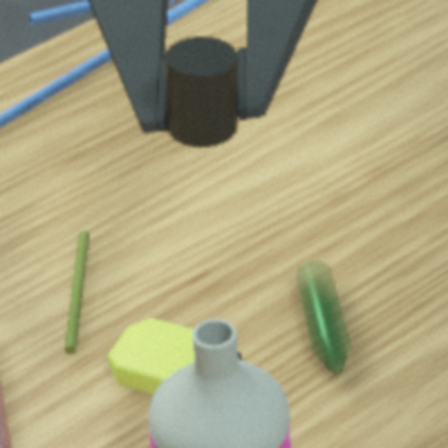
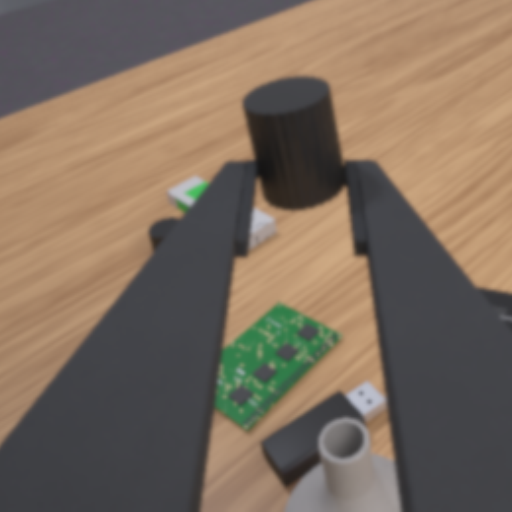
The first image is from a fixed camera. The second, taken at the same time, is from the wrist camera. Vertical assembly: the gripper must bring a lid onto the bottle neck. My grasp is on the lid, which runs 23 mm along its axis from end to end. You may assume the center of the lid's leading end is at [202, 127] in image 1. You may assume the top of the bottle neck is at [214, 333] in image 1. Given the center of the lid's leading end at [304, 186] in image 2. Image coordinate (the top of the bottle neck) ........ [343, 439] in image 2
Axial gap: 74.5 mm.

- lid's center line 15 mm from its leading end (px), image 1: [201, 80]
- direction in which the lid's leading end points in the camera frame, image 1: [-0.01, 0.77, 0.64]
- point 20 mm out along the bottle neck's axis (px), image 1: [211, 281]
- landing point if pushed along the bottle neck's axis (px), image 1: [214, 335]

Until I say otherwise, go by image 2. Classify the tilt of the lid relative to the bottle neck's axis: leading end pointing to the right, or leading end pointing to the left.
right
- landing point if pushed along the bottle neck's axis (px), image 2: [343, 436]
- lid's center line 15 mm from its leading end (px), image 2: [292, 126]
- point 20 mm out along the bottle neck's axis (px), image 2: [334, 379]

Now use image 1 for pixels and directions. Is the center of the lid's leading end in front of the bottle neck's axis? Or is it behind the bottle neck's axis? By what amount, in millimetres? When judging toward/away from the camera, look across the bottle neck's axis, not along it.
1 mm in front
